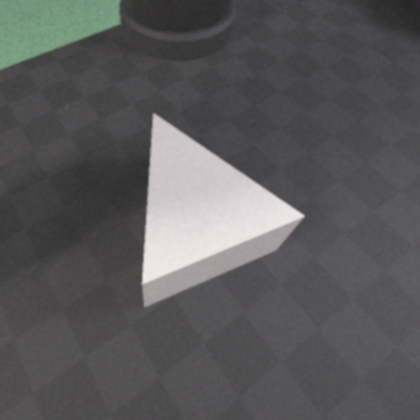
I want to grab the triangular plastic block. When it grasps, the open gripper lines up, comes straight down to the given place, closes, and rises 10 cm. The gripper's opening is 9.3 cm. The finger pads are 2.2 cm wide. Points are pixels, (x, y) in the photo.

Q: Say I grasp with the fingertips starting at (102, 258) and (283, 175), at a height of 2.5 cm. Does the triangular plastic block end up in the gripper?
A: Yes
